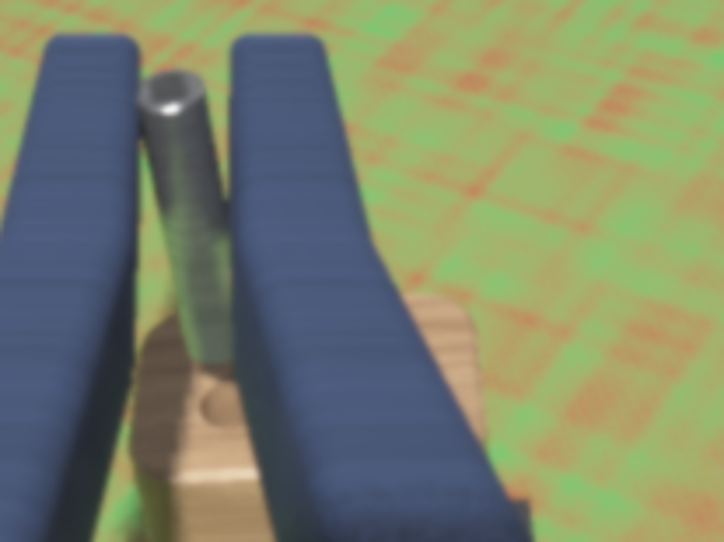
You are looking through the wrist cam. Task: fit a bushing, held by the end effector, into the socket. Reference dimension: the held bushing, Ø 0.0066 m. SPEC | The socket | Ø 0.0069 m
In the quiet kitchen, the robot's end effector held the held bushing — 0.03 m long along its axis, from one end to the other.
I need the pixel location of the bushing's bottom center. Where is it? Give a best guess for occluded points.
(219, 340)
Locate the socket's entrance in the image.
(232, 401)
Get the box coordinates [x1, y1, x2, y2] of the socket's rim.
[199, 377, 266, 426]
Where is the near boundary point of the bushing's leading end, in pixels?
(223, 363)
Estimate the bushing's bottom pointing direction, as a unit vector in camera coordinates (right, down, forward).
[0.16, 0.85, 0.50]
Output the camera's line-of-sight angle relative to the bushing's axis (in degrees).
48°
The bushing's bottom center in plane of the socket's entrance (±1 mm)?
No
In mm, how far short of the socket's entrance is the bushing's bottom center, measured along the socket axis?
9.3 mm
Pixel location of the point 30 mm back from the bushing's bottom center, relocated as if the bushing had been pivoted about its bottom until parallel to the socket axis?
(173, 92)
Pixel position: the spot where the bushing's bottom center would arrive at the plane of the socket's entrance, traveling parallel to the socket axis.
(231, 408)
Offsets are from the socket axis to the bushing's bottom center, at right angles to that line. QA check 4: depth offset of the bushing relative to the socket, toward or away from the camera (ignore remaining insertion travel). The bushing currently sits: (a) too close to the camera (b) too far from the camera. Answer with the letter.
a
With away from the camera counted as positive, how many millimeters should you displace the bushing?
0.9 mm
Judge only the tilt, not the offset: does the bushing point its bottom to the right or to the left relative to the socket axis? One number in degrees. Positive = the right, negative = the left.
1
